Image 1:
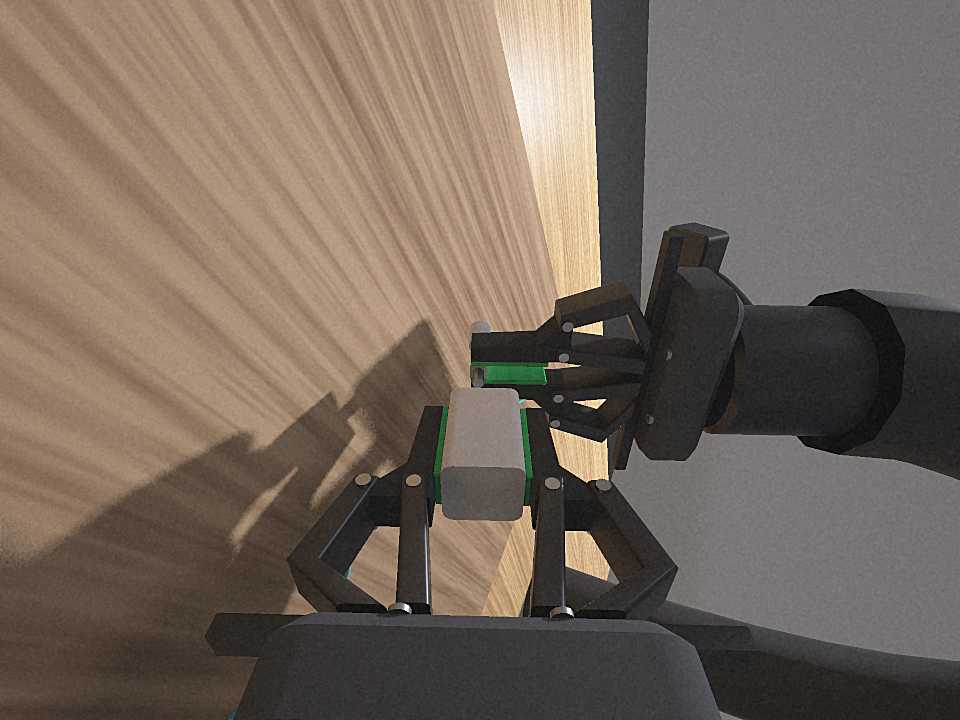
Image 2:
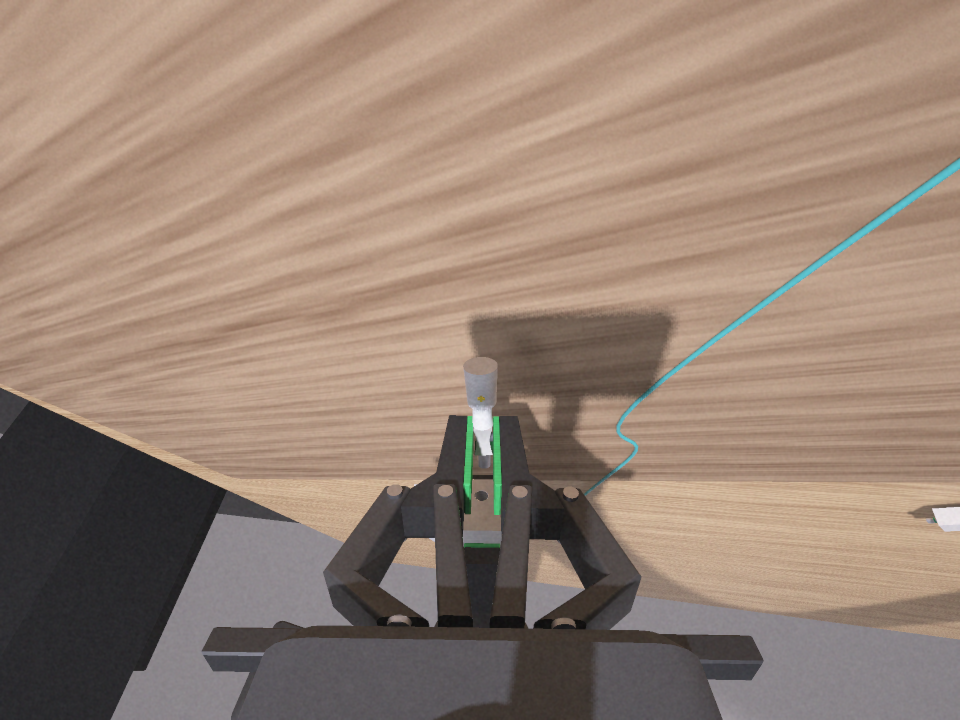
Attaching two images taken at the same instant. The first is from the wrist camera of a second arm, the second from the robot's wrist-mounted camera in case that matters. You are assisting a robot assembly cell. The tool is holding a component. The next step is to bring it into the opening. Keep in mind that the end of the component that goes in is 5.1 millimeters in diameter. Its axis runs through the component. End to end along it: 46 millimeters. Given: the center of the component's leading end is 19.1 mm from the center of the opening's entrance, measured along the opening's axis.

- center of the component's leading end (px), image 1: [478, 383]
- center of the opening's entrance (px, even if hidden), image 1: [473, 408]
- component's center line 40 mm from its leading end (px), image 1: [479, 336]
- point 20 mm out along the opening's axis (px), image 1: [475, 380]
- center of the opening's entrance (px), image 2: [481, 495]
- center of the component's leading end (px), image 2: [484, 464]
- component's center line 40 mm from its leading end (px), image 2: [480, 379]
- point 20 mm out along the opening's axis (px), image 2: [481, 460]
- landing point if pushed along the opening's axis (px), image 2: [483, 497]
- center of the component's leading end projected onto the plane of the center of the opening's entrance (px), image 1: [477, 410]

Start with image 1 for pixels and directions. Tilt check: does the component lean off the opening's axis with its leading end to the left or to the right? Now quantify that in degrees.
0 deg

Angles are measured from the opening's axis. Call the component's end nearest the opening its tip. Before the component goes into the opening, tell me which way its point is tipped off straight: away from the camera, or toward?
Away

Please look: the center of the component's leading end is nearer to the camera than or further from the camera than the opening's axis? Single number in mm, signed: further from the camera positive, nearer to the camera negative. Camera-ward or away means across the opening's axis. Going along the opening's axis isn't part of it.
+1.0

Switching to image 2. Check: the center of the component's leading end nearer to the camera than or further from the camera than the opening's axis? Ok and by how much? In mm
nearer, 1.3 mm
